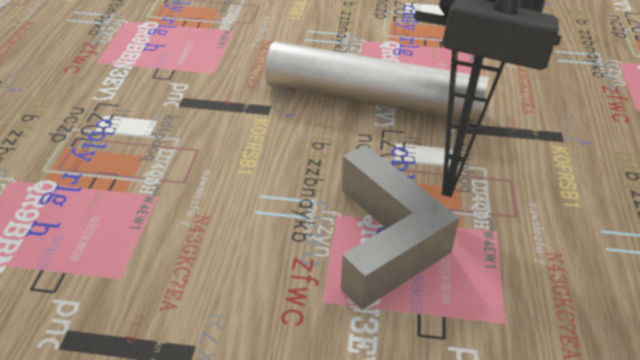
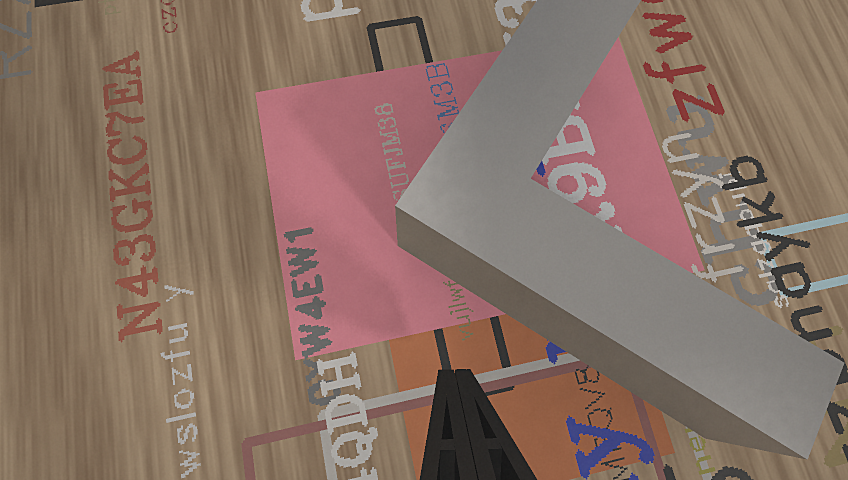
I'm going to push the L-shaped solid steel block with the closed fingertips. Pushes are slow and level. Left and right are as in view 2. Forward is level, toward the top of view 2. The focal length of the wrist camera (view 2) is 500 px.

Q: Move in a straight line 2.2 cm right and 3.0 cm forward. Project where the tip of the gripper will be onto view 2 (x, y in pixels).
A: (543, 253)

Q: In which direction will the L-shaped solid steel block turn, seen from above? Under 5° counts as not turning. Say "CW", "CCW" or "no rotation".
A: no rotation

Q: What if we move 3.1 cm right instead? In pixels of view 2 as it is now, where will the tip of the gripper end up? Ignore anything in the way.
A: (593, 386)
